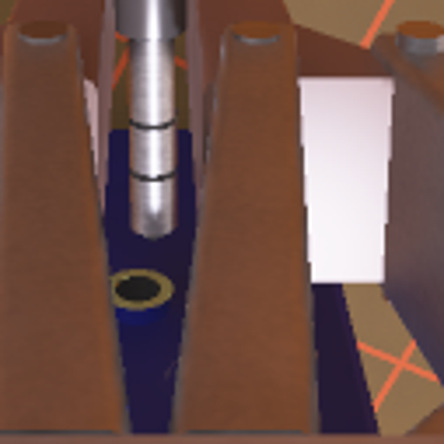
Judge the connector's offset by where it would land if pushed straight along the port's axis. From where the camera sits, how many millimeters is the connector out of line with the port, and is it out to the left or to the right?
2 mm, to the right
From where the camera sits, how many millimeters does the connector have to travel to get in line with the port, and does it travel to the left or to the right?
2 mm, to the left
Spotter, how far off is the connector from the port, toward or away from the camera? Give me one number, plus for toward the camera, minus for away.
+3 mm
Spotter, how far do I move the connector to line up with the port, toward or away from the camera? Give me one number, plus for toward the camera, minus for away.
-3 mm
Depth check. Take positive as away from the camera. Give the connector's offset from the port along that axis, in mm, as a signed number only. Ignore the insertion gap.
-3
